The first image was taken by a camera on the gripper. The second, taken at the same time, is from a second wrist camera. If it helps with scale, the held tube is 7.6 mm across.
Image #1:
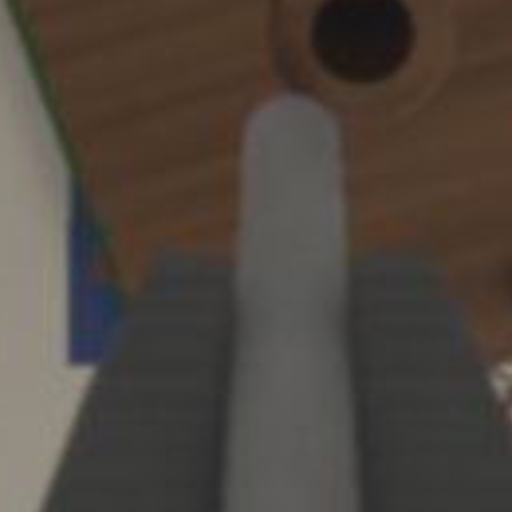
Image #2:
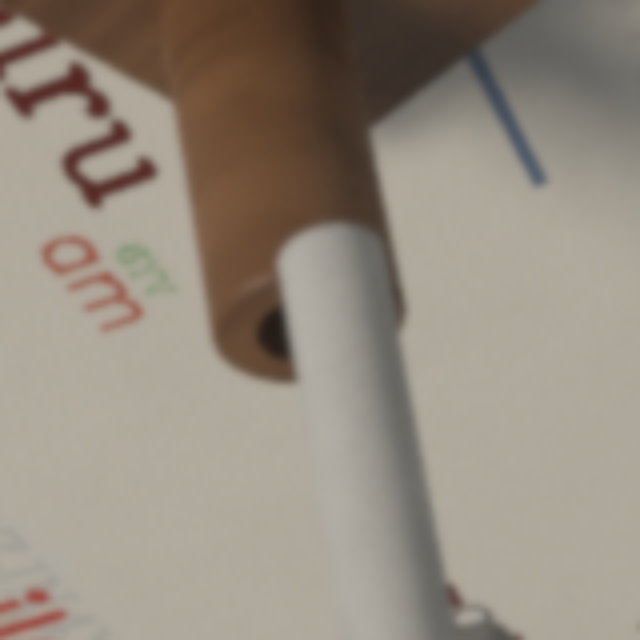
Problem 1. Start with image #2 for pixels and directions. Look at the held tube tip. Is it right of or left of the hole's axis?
Right
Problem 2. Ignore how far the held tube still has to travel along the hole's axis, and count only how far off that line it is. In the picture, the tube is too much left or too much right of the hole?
Too much right
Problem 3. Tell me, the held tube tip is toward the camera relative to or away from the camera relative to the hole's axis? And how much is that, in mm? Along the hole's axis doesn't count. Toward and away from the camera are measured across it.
Toward, 10 mm
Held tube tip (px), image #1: (291, 140)
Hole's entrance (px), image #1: (362, 34)
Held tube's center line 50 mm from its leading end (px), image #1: (291, 396)
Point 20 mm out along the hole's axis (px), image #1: (367, 112)
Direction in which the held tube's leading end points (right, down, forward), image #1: [0.00, -0.41, 0.91]
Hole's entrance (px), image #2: (310, 328)
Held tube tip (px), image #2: (331, 258)
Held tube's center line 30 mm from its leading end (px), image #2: (397, 622)
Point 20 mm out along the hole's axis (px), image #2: (352, 555)
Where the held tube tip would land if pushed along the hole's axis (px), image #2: (328, 243)
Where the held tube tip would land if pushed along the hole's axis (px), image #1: (291, 135)
